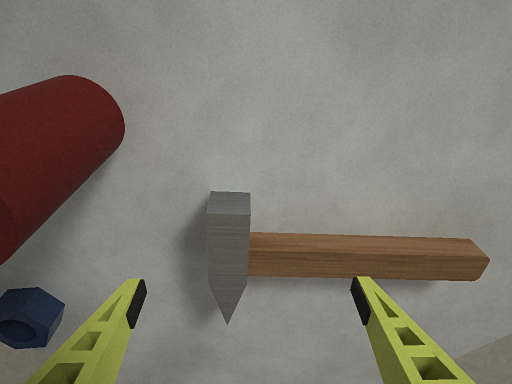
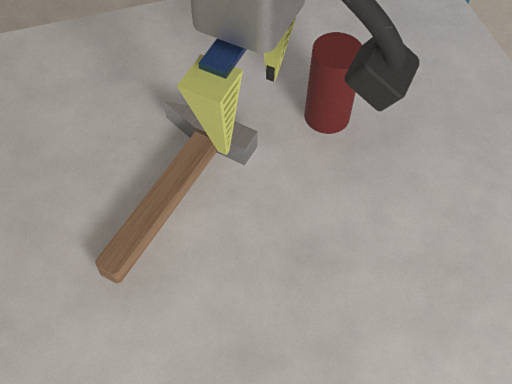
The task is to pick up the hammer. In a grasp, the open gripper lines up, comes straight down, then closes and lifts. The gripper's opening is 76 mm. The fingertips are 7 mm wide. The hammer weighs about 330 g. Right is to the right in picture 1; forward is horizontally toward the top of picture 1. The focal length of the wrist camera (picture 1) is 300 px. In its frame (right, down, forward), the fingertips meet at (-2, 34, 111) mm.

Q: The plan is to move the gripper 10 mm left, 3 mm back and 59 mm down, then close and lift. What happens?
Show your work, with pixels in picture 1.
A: Open fingertips: (161, 205) and (300, 204)
Their height above the table: 13 mm
Way in: clear.
The fingers overlap it by 10 mm from their tips.
Width at the pads: 22 mm
Once gripped, the pads press on it head-on.
Weight: about 330 g
Center of mass: (242, 252), 37 mm horizontally from the middle of where it's gripped
The pads can hold that.
Answer: It's held firmly, and lifts cleanly.

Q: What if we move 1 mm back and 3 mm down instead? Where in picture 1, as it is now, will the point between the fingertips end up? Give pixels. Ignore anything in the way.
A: (250, 280)

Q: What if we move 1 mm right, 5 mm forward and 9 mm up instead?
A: (252, 294)

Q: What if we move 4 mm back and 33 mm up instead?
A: (249, 383)

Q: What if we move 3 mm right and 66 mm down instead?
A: (253, 193)

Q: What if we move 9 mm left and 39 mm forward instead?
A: (217, 194)

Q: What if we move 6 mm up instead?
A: (249, 297)

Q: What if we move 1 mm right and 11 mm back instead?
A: (252, 304)
